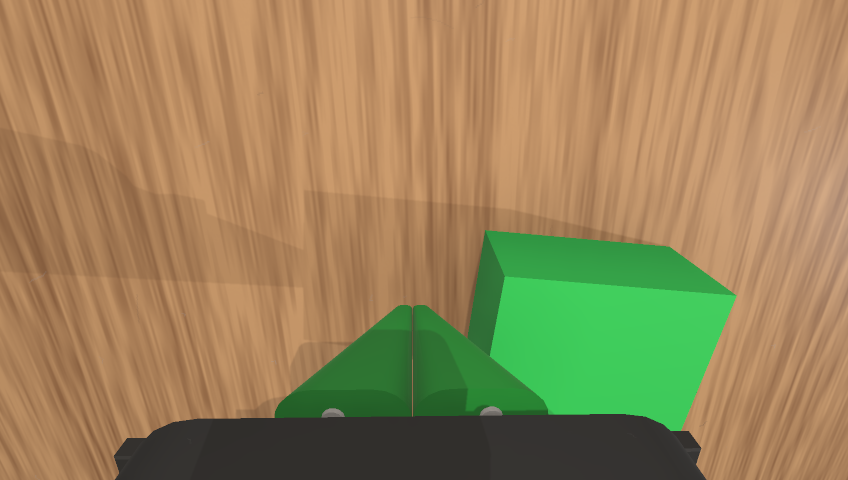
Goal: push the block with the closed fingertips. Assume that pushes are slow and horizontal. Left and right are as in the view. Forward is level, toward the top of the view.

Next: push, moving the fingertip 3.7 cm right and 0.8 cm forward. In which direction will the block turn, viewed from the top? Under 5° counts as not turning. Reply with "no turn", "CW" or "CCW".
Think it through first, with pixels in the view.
The push goes from (412, 317) to (516, 298).
In the view, it goes mostly right.
The center of mass is at (577, 335).
The push's line passes above the center of mass.
Pushing right, above the center of mass, turns it clockwise.
Answer: CW
